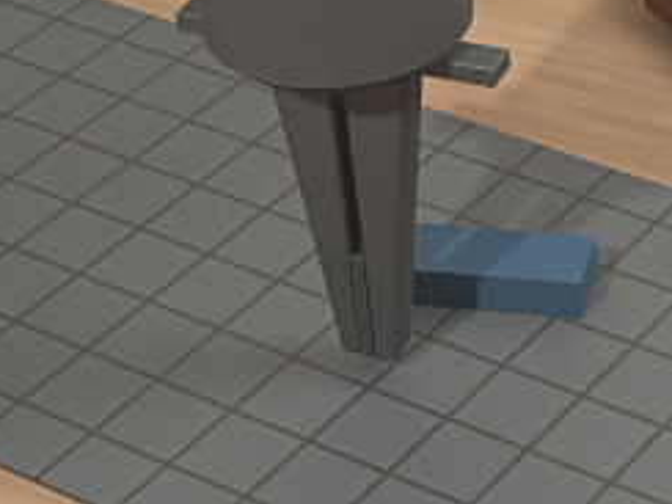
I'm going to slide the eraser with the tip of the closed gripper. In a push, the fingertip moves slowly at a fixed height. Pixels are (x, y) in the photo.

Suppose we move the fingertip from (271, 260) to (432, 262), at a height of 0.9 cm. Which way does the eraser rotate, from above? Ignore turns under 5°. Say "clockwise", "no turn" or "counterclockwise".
no turn
